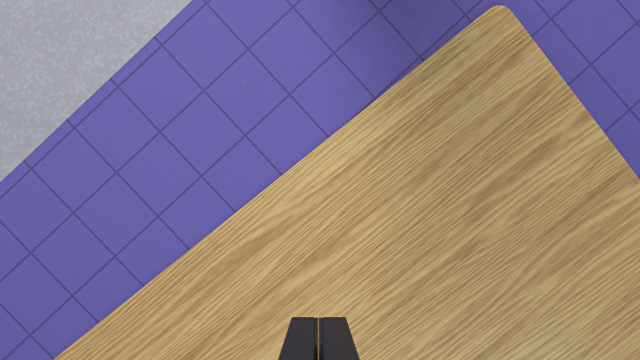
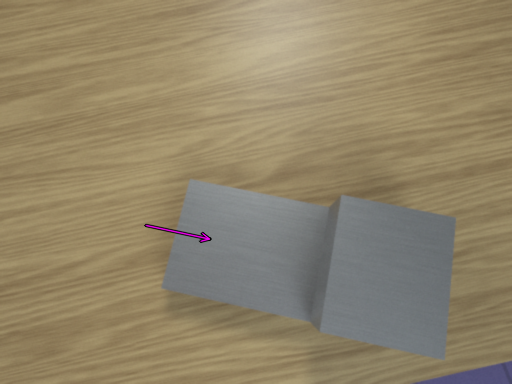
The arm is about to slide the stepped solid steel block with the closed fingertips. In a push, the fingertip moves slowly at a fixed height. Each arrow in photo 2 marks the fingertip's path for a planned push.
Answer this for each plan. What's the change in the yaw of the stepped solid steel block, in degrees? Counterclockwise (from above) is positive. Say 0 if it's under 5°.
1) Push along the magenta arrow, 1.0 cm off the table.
0
